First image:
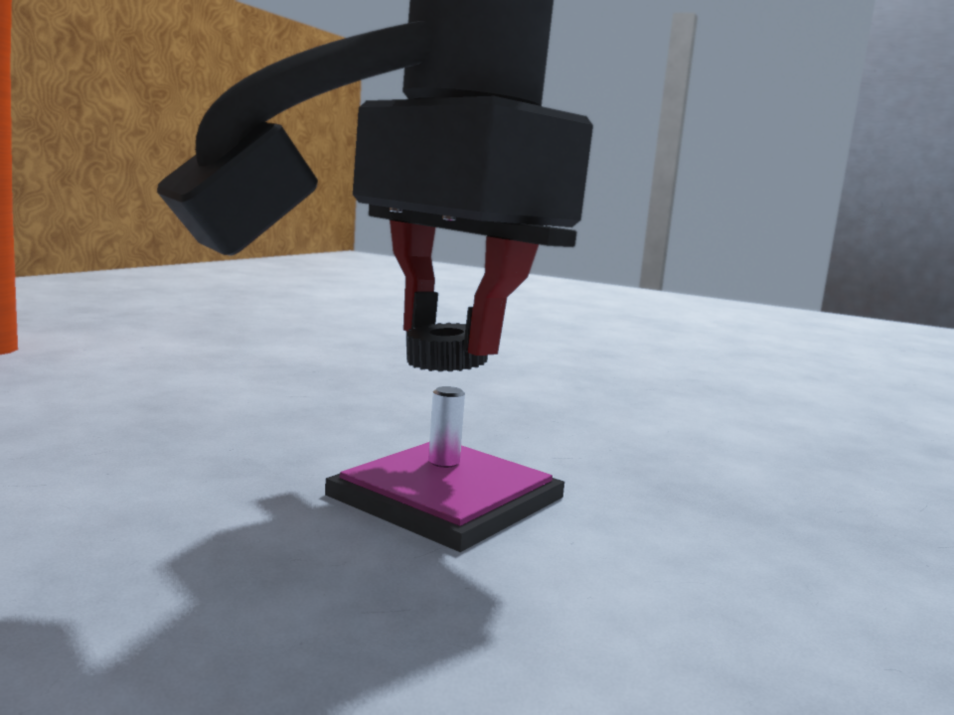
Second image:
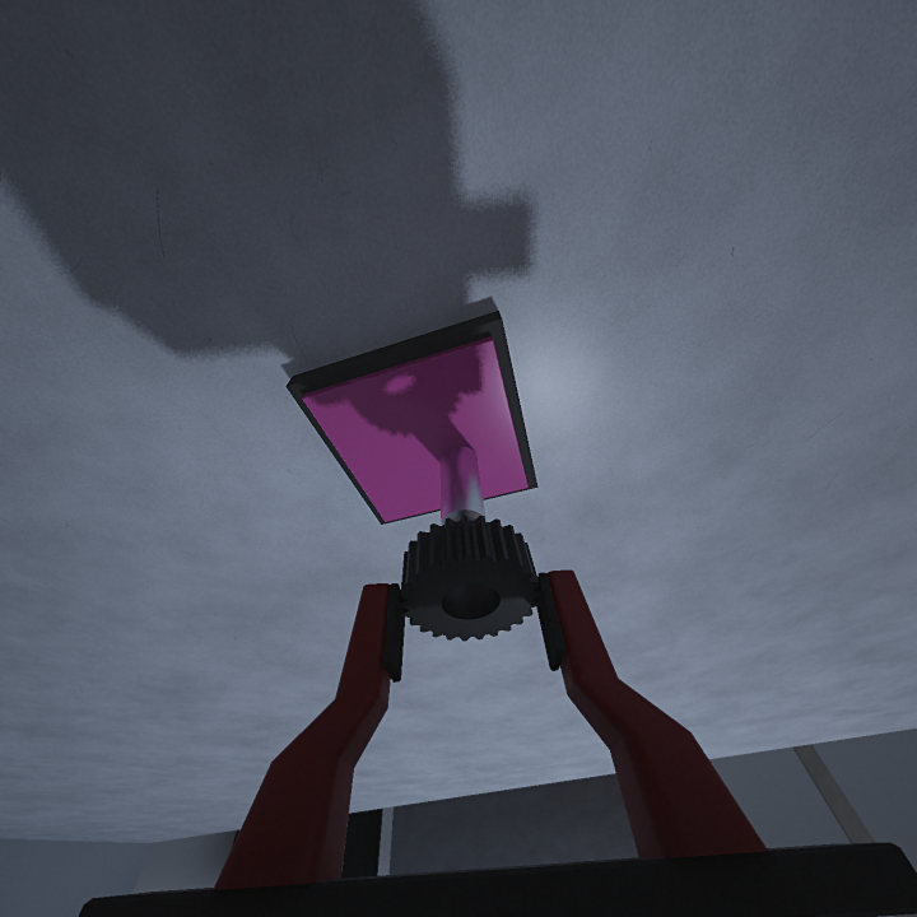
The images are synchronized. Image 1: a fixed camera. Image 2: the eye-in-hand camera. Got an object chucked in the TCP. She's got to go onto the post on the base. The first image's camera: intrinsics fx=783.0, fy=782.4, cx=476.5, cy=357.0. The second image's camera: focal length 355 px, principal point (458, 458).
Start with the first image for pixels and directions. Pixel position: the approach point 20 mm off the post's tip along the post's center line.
(452, 342)
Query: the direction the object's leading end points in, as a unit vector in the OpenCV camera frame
[0.01, 0.96, 0.27]
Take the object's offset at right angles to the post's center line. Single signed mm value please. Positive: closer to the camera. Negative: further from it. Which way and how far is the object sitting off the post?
1
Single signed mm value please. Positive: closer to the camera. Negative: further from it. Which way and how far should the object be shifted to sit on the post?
-1
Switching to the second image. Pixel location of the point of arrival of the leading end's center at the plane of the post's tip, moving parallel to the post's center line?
(463, 523)
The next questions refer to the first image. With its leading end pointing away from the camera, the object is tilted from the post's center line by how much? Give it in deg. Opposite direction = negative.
3
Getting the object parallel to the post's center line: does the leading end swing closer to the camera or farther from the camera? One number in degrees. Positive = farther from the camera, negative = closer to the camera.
-3
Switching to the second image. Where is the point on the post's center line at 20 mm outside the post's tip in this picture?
(469, 591)
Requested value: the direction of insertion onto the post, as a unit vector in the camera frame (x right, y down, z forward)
[-0.05, -0.64, 0.77]
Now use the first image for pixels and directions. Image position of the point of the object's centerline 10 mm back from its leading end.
(446, 336)
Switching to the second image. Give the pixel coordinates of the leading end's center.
(466, 561)
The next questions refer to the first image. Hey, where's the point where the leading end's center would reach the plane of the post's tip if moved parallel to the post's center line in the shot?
(445, 390)
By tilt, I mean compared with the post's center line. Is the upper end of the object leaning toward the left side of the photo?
Yes
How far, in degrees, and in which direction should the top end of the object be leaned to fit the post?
5° to the right
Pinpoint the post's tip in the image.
(449, 389)
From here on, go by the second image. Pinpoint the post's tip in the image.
(464, 528)
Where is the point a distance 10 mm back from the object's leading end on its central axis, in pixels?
(470, 595)
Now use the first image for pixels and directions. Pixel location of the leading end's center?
(447, 360)
